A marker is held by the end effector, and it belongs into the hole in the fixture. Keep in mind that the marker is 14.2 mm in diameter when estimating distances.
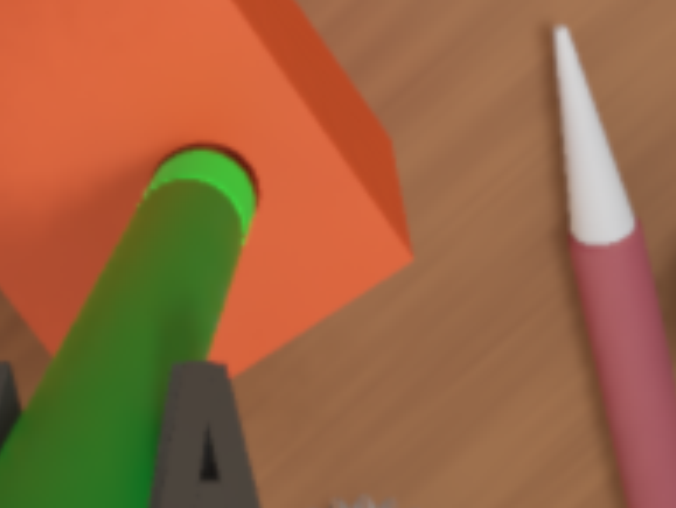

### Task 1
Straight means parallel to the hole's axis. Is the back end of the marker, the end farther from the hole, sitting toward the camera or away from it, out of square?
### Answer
Toward the camera
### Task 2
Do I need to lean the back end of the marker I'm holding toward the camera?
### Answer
No.
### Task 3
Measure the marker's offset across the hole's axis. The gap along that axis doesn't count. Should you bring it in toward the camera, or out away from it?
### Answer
Out away from it
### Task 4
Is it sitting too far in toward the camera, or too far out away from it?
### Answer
Too far in toward the camera
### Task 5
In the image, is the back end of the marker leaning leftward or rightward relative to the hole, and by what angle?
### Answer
Leftward, 7°
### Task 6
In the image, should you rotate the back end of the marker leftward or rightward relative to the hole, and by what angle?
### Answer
Rightward, 7°
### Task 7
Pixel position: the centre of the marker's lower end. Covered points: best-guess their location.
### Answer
(201, 202)
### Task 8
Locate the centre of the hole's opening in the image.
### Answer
(203, 194)
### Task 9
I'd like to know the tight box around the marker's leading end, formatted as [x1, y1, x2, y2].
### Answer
[156, 156, 247, 248]
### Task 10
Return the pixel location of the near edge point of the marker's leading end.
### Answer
(207, 156)
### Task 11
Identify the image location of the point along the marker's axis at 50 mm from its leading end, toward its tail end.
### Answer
(118, 393)
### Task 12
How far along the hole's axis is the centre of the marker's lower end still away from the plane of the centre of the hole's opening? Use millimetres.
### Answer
7.2 mm
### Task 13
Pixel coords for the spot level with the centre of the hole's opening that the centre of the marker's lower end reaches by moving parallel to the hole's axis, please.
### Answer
(204, 175)
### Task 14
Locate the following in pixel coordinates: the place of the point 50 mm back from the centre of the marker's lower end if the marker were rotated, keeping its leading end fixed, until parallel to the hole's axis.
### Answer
(174, 466)
